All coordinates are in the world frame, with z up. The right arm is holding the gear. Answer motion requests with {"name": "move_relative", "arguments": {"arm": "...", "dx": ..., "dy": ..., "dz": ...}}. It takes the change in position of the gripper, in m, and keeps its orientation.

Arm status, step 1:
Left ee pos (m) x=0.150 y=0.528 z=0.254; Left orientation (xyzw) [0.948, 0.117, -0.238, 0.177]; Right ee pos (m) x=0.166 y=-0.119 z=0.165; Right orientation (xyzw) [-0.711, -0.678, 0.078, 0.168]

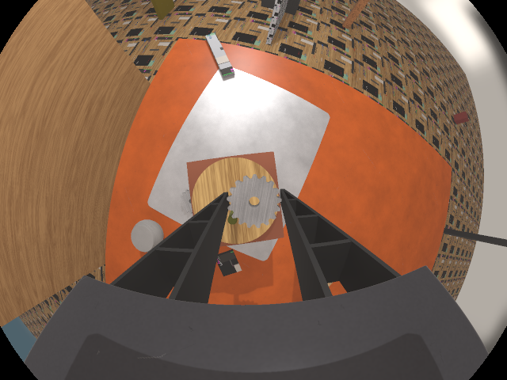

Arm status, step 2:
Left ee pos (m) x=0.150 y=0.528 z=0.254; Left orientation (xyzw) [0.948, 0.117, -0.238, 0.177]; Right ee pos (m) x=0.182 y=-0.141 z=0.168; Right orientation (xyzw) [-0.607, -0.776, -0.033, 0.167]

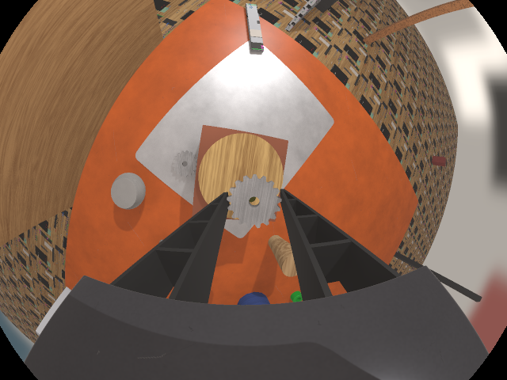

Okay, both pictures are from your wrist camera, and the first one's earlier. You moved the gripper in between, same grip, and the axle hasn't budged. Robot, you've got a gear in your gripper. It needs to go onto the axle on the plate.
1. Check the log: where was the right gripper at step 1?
x=0.166 y=-0.119 z=0.165
